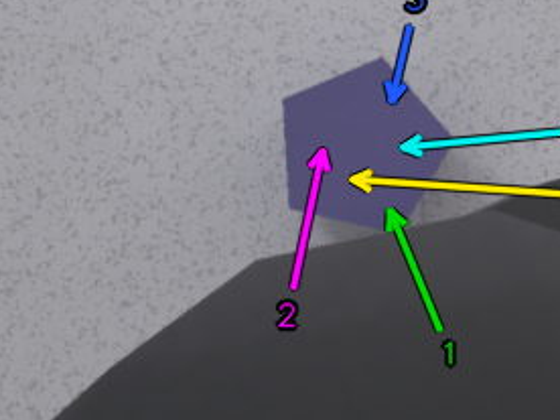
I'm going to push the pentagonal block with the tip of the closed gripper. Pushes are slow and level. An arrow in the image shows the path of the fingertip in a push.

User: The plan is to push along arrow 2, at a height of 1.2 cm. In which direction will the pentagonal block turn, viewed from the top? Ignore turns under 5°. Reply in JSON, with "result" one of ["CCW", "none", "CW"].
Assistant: {"result": "CW"}
